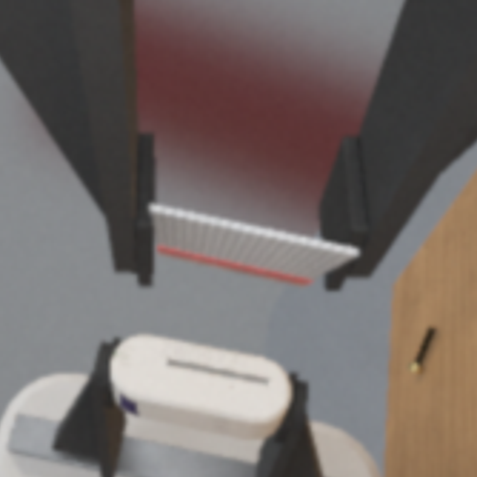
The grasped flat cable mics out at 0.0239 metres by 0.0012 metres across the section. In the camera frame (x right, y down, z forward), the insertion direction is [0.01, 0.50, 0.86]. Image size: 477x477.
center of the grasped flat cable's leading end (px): (231, 267)
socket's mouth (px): (218, 371)
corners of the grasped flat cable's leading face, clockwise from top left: (160, 247), (304, 280), (303, 287), (158, 254)
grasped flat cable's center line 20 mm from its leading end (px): (239, 252)
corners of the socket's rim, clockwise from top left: (168, 358), (270, 378), (269, 385), (167, 365)
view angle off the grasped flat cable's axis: 7 degrees
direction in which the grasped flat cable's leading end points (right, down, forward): [0.05, 0.17, 0.98]
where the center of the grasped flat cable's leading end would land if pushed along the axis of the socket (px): (206, 398)
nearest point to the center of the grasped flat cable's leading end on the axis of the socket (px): (247, 231)
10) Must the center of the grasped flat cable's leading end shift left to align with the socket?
no
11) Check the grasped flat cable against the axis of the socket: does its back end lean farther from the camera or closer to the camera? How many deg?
21 degrees closer
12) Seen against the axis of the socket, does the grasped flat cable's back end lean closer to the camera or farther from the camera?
closer
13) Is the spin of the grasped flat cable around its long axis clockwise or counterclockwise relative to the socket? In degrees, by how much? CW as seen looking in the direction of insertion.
2 degrees clockwise
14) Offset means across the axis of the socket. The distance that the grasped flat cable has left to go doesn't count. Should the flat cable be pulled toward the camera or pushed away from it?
pushed
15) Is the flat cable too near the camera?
Yes
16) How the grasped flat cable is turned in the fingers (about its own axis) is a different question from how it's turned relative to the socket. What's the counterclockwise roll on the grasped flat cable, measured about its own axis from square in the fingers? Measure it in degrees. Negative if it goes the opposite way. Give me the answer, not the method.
-12
